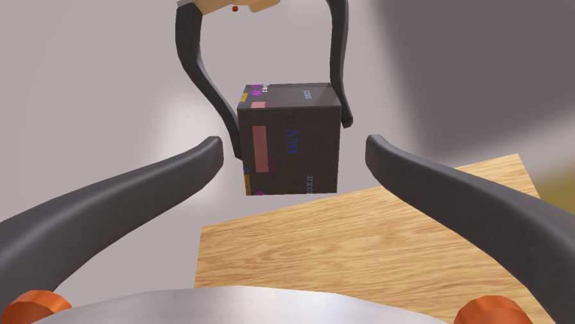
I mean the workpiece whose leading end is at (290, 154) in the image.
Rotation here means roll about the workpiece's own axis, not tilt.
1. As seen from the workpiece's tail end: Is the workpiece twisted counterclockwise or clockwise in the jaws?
counterclockwise
